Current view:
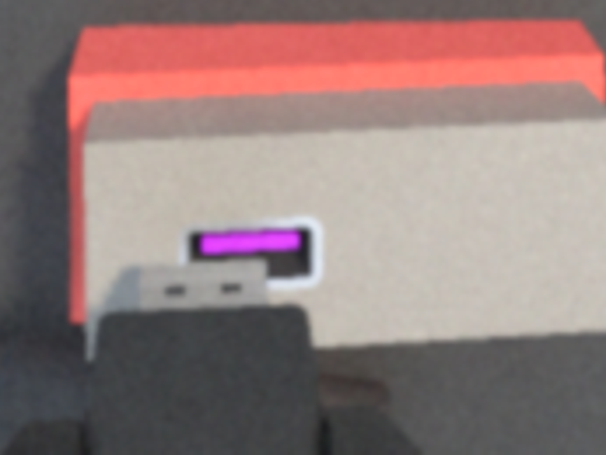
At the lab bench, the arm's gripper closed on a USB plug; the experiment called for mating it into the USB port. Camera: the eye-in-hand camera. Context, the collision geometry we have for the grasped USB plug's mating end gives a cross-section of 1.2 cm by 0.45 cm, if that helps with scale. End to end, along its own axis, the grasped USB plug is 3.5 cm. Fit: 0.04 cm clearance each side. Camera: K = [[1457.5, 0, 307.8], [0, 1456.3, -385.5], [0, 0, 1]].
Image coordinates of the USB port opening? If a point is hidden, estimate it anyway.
x=250, y=254
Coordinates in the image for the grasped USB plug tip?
x=203, y=284
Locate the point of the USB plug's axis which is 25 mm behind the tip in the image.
x=204, y=433
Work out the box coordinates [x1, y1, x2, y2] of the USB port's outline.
[187, 225, 313, 284]
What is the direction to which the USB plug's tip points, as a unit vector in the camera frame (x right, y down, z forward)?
[-0.08, -0.02, 1.00]
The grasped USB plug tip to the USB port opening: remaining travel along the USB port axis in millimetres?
7 mm
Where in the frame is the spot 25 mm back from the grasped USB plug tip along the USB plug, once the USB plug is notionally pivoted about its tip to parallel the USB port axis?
x=206, y=418
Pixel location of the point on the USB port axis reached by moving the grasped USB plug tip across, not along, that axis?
x=253, y=282
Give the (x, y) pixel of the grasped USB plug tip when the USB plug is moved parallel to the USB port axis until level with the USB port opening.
x=202, y=256
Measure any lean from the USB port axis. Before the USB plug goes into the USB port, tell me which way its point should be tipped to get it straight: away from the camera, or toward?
Away
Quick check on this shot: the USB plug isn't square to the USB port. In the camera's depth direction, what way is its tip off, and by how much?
Toward the camera, 3°
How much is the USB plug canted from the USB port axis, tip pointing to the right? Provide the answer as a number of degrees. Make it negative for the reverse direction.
1
